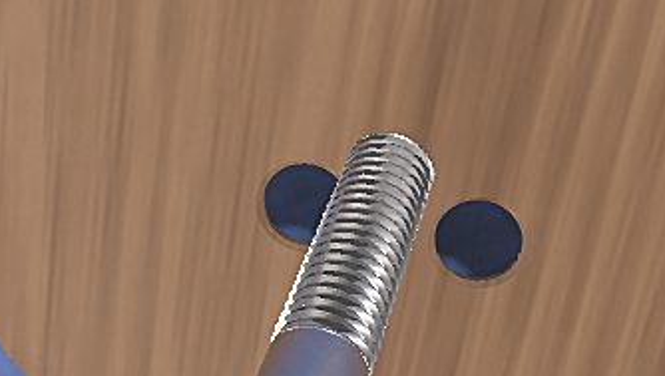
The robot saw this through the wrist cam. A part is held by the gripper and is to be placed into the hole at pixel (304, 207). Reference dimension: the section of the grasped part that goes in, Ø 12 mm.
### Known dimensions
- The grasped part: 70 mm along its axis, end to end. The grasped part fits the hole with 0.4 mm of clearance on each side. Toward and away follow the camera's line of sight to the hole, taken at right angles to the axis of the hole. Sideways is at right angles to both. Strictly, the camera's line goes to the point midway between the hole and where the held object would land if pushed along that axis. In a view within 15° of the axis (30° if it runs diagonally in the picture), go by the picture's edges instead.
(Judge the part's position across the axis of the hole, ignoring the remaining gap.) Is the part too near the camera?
Yes
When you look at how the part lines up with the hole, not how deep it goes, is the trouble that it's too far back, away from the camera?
No
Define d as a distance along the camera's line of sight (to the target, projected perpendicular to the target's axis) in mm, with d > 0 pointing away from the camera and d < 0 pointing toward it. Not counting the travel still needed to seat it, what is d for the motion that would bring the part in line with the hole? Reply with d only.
13.8
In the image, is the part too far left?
No
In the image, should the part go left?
Yes
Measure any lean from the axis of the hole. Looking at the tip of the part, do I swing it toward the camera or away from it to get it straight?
Away
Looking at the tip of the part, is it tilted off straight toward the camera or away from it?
Toward
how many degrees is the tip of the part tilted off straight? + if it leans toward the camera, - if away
+19°
